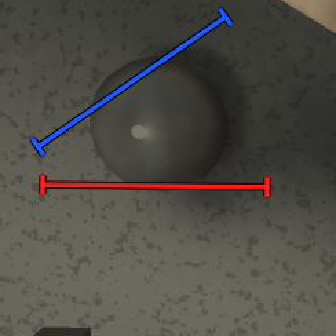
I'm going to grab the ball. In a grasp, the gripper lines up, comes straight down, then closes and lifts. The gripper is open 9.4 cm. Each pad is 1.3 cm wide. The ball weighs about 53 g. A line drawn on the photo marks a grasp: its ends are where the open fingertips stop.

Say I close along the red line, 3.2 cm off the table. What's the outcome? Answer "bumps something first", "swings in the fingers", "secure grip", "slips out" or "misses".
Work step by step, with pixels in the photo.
Open fingertips: [42, 184] and [267, 187]
Way in: clear.
The fingers overlap it by 1.6 cm from their tips.
They meet a corner or a slope.
That's too steep for friction to hold.
Answer: slips out
